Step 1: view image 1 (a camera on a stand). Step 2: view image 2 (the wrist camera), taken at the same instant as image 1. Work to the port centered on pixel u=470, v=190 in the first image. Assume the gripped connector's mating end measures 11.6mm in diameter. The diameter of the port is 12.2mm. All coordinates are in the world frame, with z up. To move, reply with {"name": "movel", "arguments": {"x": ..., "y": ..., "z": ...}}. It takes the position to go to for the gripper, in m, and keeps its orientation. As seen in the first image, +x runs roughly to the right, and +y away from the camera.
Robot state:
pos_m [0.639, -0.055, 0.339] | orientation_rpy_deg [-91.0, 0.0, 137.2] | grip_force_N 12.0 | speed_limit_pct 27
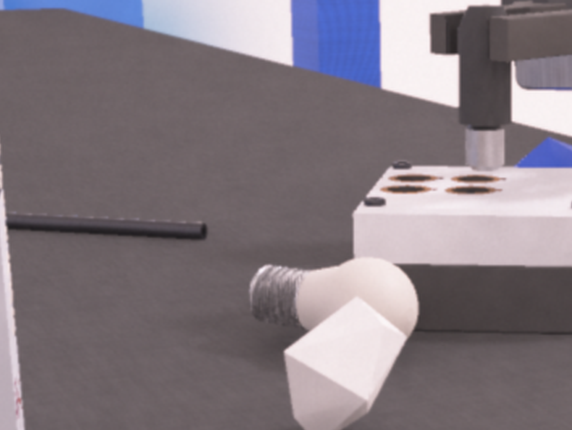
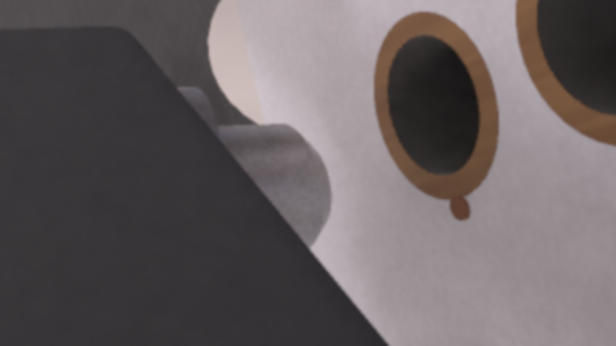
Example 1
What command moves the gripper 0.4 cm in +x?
{"name": "movel", "arguments": {"x": 0.643, "y": -0.055, "z": 0.339}}
